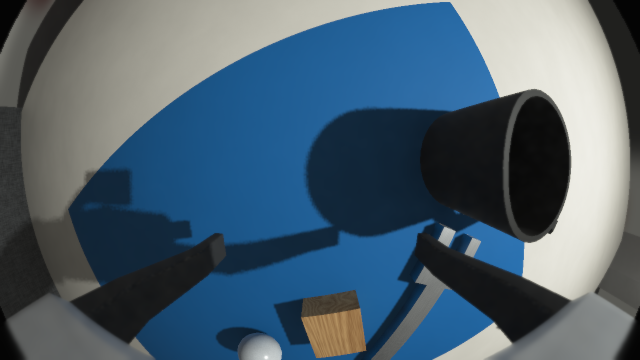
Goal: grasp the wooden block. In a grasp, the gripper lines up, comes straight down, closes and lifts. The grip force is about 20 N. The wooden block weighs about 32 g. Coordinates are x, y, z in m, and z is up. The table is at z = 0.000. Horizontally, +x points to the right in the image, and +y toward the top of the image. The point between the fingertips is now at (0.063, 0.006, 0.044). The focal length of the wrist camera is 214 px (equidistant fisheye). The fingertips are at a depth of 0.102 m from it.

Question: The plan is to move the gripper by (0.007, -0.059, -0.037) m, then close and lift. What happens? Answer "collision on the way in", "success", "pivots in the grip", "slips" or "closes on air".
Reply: slips

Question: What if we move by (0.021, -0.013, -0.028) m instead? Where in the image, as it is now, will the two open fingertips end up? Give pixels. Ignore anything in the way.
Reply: (274, 248) and (424, 243)

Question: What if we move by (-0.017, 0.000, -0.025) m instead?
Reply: (216, 228) and (374, 230)

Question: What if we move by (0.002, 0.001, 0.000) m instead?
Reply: (227, 243) and (419, 242)

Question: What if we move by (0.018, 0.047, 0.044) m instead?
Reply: (202, 155) and (514, 159)

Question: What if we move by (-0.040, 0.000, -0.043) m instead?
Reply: (201, 218) and (335, 222)

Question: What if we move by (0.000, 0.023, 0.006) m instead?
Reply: (215, 206) and (427, 205)
